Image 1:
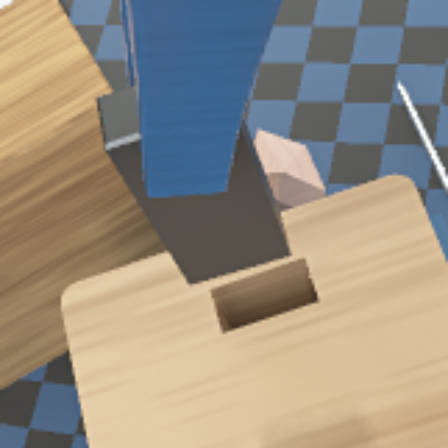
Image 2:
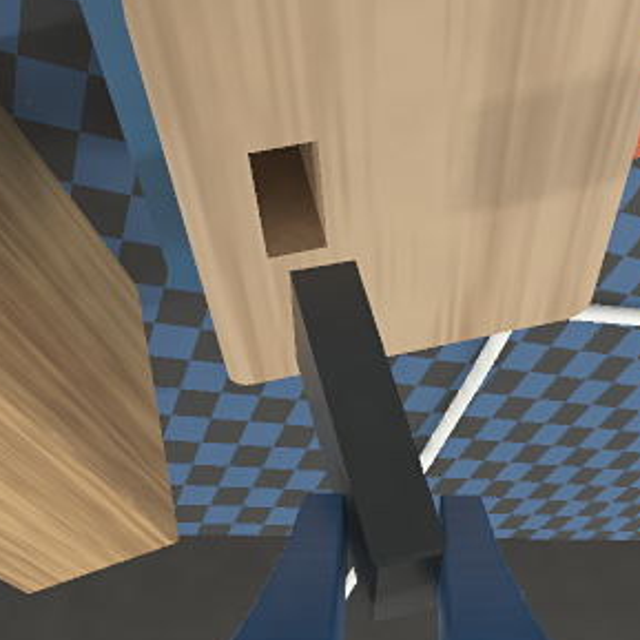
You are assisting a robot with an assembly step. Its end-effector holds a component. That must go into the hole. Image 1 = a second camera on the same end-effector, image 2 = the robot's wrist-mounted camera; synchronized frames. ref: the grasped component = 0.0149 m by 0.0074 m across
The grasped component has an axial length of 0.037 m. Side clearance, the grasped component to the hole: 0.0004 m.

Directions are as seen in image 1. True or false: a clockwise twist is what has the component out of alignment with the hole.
True
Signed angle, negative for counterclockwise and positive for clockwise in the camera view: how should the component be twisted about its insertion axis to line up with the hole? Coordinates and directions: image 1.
-3.3°
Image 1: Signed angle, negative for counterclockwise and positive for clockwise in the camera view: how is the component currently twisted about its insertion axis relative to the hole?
3.3°
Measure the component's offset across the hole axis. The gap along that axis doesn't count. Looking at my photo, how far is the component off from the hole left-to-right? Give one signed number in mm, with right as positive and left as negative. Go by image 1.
-1.2 mm
